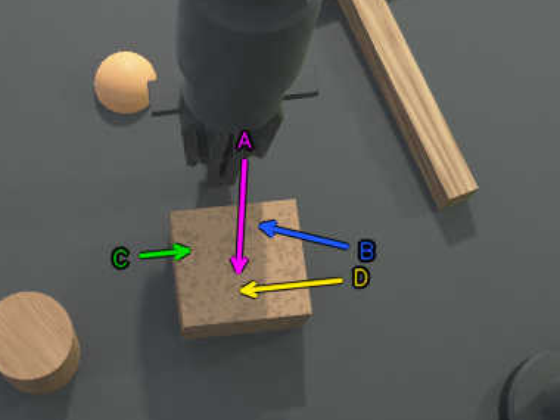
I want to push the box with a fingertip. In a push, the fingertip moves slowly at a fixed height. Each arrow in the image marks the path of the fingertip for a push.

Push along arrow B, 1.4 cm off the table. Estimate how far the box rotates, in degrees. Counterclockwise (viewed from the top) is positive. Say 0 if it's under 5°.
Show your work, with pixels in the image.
The push goes from [346, 246] to [261, 226].
In the image, it goes mostly left.
The center of mass is at [237, 270].
The push's line passes above the center of mass.
Pushing left, above the center of mass, turns it counterclockwise.
Answer: 26
